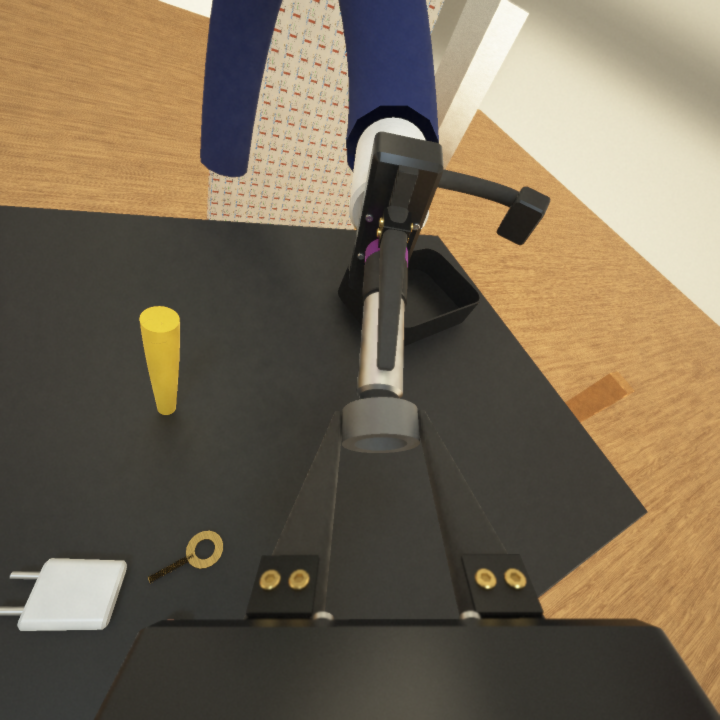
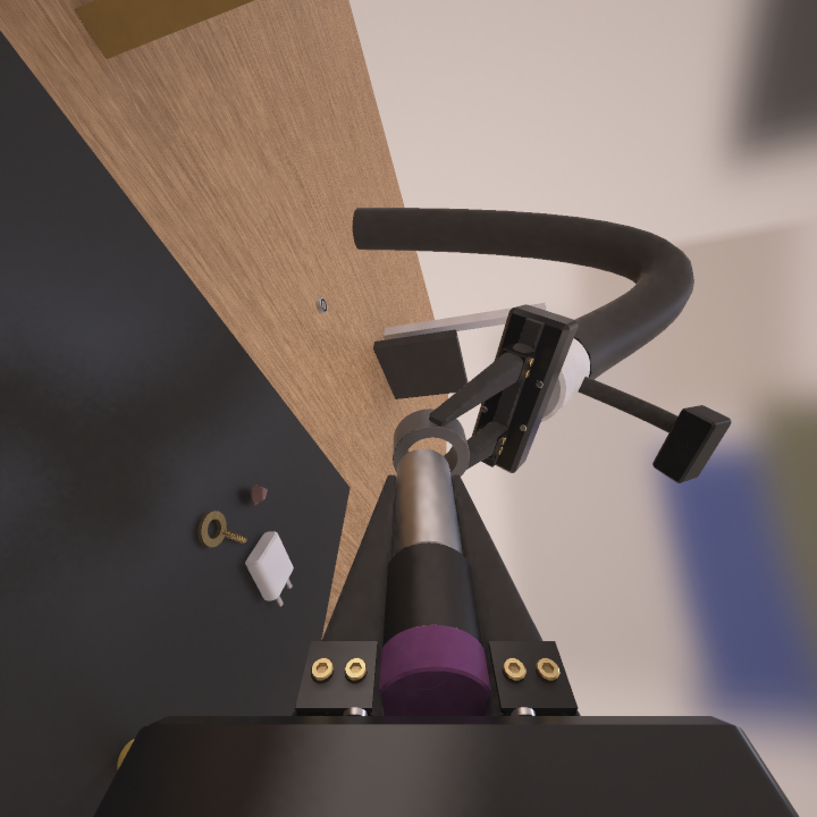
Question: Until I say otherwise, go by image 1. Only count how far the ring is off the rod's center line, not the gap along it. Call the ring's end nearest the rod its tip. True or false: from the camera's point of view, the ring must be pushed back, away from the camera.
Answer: True

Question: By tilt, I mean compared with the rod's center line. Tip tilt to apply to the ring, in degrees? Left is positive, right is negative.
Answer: -4.4°

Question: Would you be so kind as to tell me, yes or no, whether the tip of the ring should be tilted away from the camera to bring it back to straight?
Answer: Yes
